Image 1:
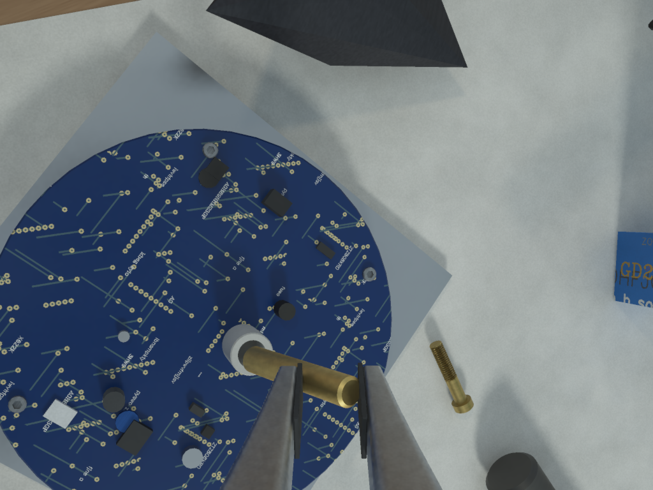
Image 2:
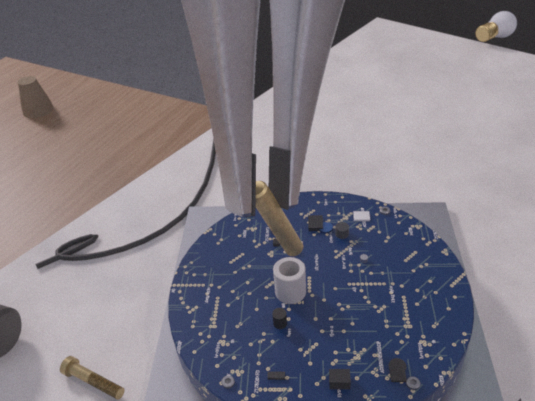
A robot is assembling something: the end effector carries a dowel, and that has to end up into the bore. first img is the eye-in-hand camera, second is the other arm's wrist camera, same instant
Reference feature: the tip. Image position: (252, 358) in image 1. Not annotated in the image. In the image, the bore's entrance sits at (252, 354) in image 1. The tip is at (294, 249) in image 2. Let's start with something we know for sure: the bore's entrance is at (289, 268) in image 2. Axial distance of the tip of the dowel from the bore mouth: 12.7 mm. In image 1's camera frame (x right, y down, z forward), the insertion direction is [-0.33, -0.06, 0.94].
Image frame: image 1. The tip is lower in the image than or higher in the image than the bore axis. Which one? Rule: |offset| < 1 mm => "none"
Higher

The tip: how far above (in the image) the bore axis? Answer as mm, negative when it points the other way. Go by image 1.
1.7

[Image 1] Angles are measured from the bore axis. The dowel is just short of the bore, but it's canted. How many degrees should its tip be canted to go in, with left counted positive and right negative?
-20.6°

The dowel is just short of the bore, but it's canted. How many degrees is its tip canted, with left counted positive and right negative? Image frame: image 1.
+20.6°
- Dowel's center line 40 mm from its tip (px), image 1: (332, 386)
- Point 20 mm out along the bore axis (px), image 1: (265, 368)
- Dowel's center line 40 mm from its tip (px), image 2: (263, 199)
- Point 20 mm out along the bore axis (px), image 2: (287, 238)
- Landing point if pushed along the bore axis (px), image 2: (295, 268)
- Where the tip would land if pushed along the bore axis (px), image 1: (244, 350)

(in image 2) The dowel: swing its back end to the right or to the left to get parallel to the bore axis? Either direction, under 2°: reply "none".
Right
